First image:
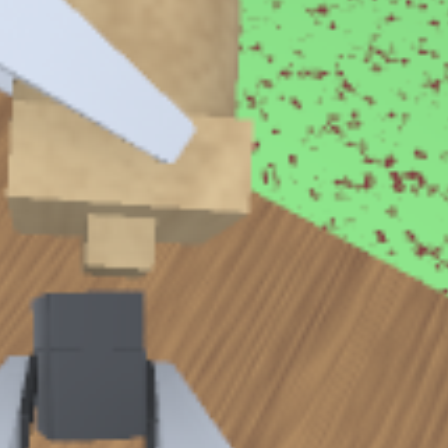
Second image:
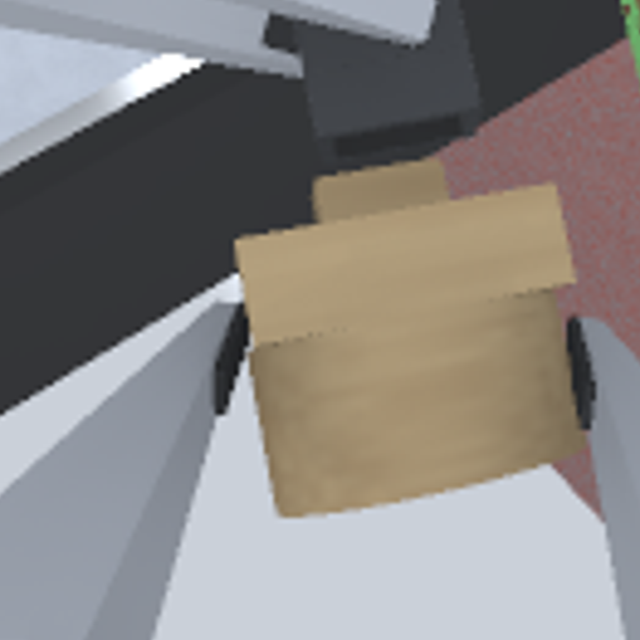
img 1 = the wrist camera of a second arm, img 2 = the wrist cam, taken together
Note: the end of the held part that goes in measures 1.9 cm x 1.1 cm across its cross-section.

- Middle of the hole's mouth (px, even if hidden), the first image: (84, 295)
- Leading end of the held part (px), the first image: (115, 272)
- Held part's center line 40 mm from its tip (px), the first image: (127, 42)
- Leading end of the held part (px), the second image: (374, 173)
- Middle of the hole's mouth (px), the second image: (400, 136)
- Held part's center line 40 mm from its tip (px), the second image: (426, 435)
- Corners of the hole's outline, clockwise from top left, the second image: (332, 138), (466, 113), (462, 135), (337, 158)
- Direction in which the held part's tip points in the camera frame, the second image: [-0.20, -0.98, 0.08]
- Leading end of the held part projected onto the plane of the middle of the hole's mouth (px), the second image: (369, 150)
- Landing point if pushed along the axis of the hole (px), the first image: (115, 293)
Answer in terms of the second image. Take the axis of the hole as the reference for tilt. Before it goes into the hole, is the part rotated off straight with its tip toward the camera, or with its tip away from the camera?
It's rotated with its tip toward the camera.
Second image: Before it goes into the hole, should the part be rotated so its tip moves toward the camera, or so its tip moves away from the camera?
It should be rotated so its tip moves away from the camera.
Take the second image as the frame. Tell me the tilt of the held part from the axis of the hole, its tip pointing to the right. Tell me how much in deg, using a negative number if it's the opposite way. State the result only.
0
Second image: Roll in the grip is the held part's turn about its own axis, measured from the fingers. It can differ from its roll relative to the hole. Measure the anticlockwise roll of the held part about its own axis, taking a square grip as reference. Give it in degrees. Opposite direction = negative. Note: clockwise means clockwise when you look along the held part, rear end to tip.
-8
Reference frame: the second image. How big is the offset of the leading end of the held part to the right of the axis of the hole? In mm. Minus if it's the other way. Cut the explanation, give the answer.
-4.9
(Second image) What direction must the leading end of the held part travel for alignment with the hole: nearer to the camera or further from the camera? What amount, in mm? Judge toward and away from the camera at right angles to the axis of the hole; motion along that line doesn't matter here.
Nearer, 4.4 mm
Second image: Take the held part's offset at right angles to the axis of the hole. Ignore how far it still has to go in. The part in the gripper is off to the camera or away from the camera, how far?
Away from the camera, 4.4 mm.
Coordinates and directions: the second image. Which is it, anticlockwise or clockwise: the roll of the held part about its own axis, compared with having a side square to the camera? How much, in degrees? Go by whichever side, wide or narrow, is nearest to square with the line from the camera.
Clockwise, 8°
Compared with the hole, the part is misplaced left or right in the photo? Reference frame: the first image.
Right
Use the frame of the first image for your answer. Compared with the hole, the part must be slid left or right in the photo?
Left
